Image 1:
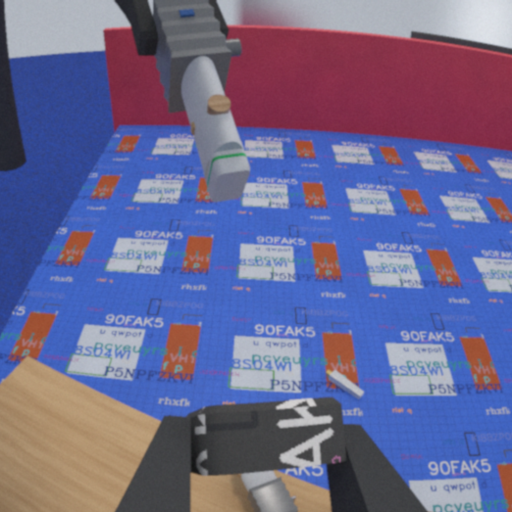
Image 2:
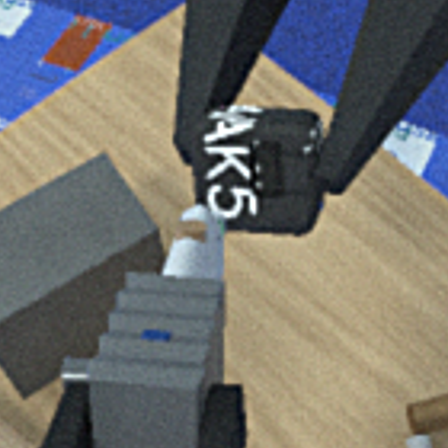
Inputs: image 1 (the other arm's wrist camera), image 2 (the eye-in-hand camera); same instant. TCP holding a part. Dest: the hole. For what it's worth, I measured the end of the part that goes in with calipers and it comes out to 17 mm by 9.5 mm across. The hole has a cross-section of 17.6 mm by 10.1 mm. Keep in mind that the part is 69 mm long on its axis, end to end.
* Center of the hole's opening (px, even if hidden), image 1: [243, 406]
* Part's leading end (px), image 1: [230, 186]
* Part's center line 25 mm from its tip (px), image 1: [208, 115]
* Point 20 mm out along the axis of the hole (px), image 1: [238, 329]
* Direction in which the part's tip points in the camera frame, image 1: [0.19, 0.92, -0.34]
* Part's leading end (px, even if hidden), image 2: [203, 243]
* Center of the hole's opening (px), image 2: [266, 170]
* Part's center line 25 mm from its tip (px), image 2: [186, 301]
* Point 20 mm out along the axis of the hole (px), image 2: [248, 199]
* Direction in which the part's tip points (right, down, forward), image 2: [0.00, -0.53, 0.85]
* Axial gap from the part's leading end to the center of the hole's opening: 5.84 cm
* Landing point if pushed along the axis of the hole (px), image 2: [266, 147]
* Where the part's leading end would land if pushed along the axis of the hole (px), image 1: [250, 404]
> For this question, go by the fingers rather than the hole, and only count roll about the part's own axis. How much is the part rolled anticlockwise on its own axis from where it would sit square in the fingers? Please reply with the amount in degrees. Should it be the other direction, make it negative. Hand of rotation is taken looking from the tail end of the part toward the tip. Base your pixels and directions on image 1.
-6
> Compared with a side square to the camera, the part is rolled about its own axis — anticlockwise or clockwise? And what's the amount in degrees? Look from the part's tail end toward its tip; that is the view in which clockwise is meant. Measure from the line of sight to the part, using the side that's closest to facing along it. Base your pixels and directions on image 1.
Anticlockwise, 16 deg
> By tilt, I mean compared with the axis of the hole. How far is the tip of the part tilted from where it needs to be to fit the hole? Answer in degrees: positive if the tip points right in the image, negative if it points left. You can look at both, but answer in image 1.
+9°
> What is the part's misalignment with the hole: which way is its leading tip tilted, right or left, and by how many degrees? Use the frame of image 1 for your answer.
Right, 9 degrees
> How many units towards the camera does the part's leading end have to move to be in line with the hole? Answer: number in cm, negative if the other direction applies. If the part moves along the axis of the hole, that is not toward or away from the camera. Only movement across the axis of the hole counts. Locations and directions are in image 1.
-0.66
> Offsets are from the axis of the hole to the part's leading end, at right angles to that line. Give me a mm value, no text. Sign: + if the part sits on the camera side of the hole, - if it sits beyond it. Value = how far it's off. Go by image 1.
6.6
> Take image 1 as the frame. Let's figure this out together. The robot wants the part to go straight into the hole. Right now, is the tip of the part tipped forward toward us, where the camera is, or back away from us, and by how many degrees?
Back away from us, 3 degrees.
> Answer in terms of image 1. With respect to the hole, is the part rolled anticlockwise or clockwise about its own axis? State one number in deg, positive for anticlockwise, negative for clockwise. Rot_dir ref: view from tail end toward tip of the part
-6
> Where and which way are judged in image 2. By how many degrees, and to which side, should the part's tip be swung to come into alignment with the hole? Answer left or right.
9 degrees, right
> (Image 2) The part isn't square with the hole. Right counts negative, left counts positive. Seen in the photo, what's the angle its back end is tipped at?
-9°
